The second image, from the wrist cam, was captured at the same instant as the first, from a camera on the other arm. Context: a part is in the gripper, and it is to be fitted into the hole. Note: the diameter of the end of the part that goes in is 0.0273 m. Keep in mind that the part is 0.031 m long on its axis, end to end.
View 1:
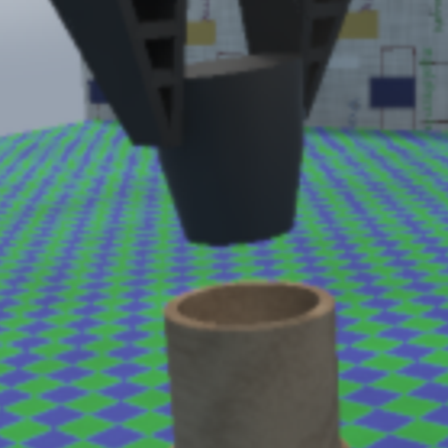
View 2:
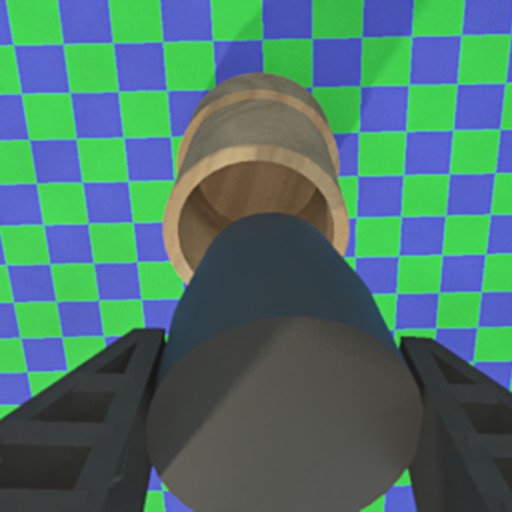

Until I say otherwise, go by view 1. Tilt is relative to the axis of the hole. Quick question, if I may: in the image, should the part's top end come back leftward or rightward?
It should come back 3° rightward.

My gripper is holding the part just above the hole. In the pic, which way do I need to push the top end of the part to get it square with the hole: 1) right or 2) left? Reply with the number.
1

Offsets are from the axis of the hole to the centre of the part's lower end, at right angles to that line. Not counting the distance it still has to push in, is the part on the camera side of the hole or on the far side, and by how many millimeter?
On the camera side, 2.3 mm.

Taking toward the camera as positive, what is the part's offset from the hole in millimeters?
2.3 mm

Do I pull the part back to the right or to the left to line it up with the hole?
right

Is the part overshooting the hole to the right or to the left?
left

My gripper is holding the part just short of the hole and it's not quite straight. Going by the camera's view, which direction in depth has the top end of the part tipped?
Toward the camera
